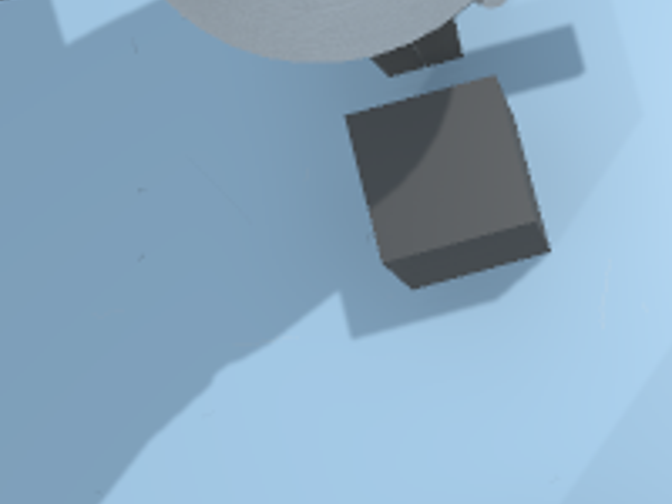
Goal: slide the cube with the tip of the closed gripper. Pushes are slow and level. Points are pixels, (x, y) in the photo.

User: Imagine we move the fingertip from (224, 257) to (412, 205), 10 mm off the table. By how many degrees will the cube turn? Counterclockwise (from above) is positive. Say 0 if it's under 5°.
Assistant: 0
